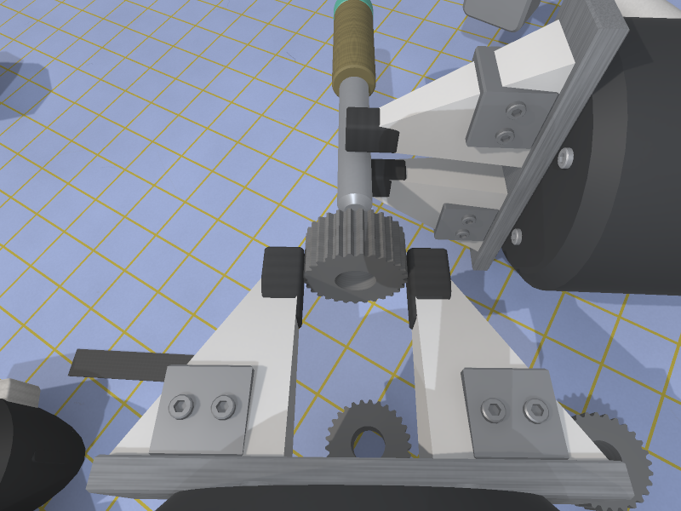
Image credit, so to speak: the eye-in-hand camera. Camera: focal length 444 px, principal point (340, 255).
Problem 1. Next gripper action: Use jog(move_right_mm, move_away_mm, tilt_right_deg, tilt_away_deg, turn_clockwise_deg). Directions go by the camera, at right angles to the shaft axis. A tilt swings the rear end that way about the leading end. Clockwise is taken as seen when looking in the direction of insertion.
jog(0.0, -0.2, 0, 0, 0)

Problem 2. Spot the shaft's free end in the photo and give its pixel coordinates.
(354, 210)

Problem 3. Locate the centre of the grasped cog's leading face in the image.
(355, 237)

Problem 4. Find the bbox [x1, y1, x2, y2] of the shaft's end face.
[344, 203, 365, 216]

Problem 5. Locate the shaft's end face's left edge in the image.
(344, 210)

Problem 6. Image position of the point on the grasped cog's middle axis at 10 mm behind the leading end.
(355, 271)

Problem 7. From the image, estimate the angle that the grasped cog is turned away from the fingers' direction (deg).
0

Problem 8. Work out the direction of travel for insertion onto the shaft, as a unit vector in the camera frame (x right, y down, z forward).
[0.01, -0.85, 0.52]

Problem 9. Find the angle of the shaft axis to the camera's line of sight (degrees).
53

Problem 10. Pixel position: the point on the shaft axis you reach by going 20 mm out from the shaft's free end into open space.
(355, 275)

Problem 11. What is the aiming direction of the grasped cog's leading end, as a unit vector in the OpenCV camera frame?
[0.01, -0.85, 0.52]

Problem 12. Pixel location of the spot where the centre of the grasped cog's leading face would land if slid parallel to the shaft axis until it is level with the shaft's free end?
(354, 211)

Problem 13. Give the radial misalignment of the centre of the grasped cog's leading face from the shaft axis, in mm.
0.2
